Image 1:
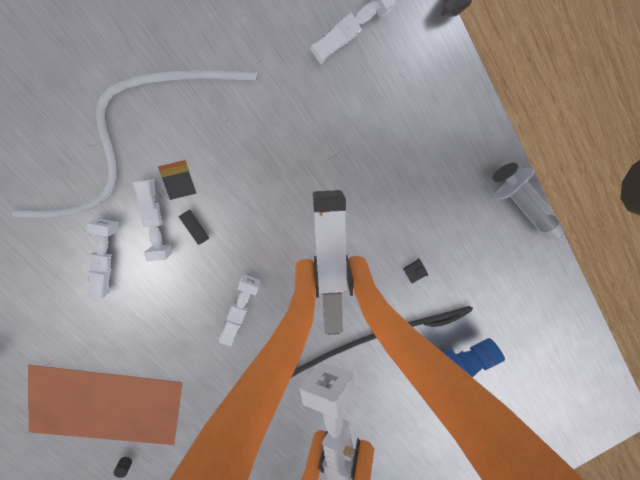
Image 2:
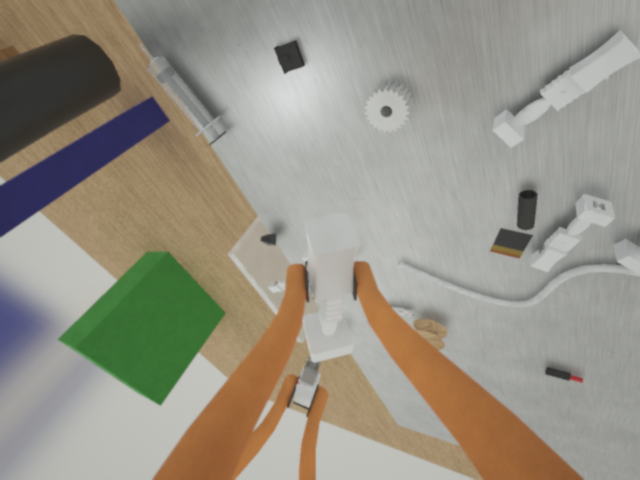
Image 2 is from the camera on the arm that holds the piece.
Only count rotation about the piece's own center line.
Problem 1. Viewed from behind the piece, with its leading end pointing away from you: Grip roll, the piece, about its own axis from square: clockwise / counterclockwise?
counterclockwise
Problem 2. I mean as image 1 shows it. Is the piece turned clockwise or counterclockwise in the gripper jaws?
clockwise
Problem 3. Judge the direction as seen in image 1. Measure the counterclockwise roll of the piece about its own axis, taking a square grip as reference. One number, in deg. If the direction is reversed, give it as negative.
-12
